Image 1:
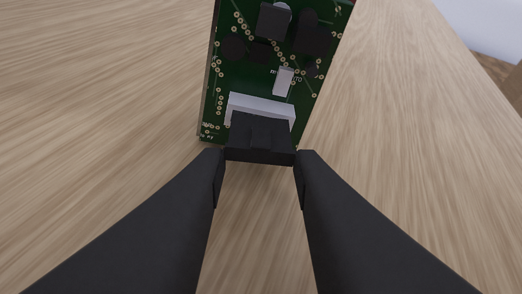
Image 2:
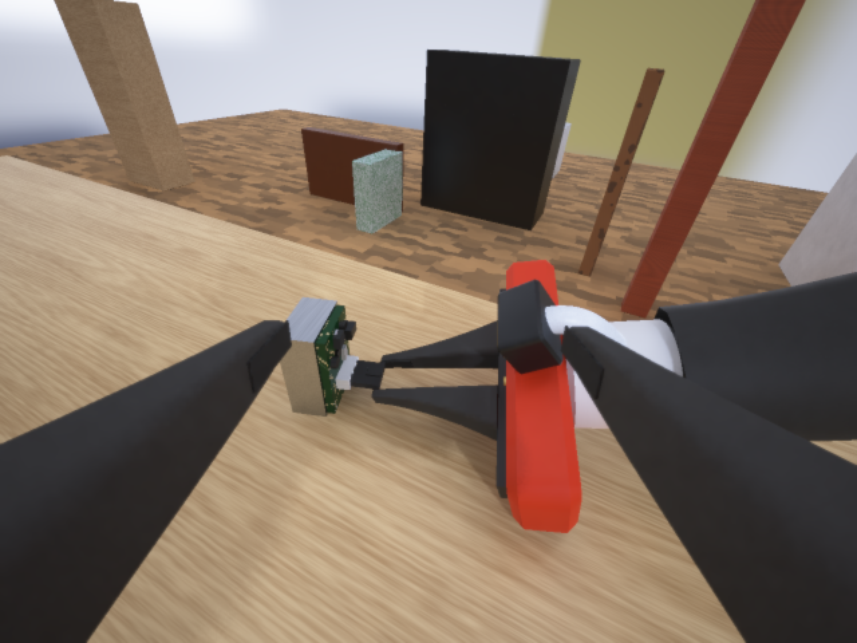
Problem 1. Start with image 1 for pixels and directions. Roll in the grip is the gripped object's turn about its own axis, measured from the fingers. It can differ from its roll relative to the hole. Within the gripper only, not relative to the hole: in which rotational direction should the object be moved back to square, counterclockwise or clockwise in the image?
Counterclockwise
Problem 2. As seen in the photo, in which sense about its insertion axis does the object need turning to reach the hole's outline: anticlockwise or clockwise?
clockwise
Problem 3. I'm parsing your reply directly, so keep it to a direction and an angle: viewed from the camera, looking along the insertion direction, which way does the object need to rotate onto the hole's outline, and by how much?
clockwise 5.9°
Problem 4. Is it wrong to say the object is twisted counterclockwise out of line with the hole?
No
